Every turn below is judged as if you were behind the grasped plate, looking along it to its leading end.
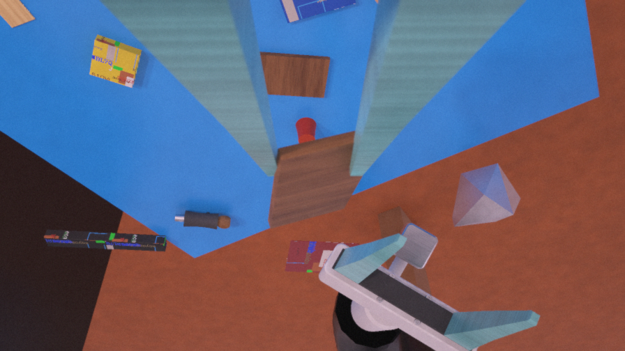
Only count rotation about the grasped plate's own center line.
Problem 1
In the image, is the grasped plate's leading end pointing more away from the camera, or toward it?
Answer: away
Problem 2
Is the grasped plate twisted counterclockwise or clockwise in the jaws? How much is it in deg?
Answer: counterclockwise, 18°
